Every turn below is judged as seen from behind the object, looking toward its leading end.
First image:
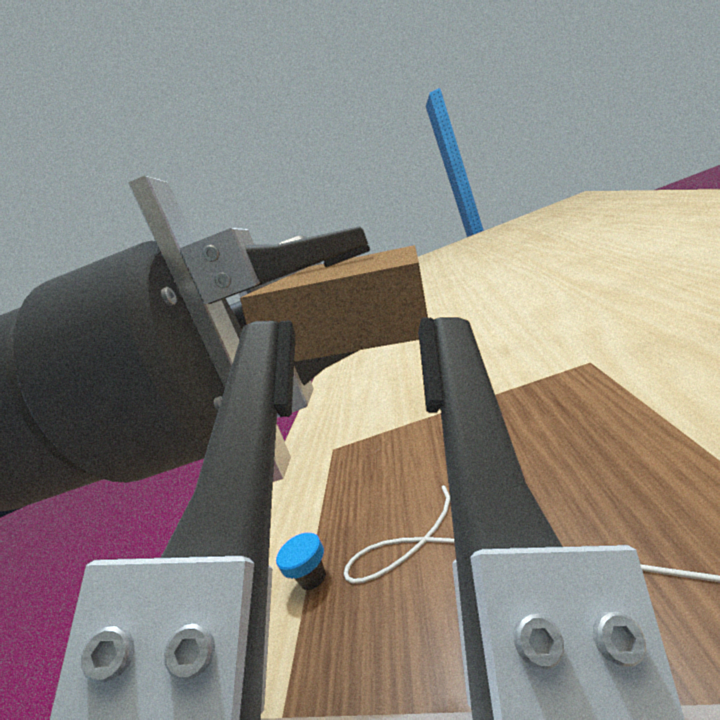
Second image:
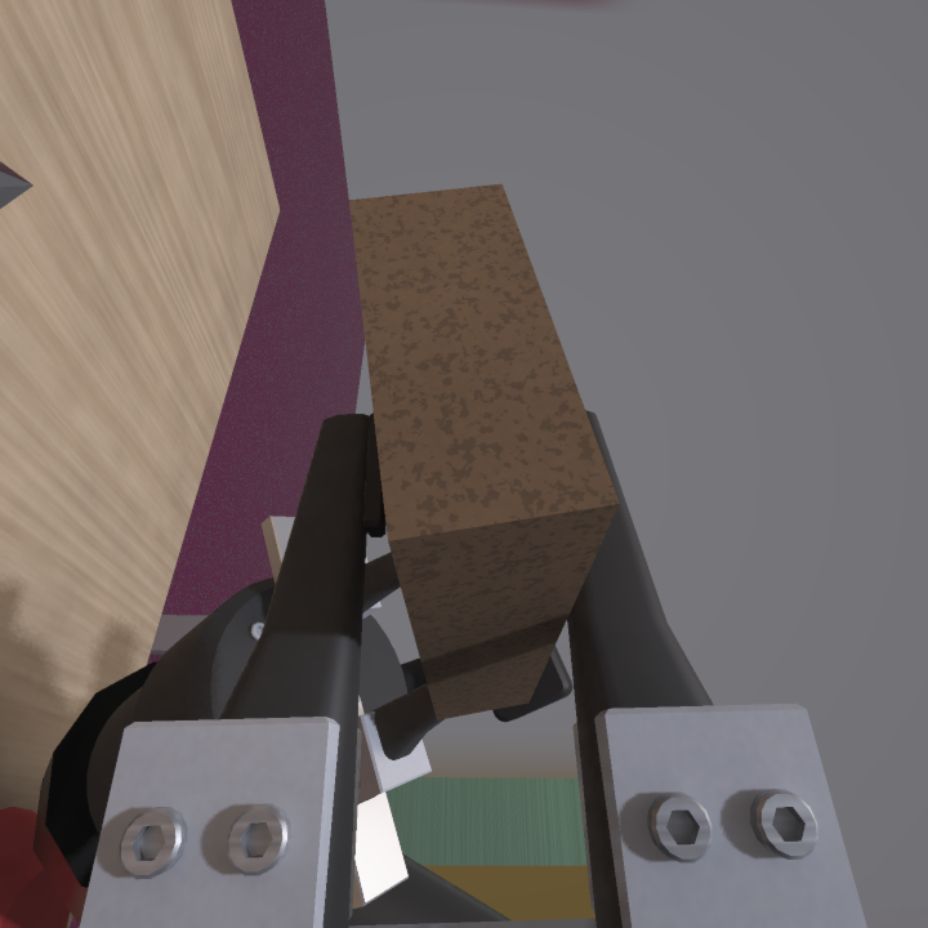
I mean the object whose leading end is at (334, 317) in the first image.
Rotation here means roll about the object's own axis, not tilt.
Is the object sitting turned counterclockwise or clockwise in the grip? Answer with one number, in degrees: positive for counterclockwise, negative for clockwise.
+9
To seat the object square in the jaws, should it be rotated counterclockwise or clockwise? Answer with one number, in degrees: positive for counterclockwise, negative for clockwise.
-9
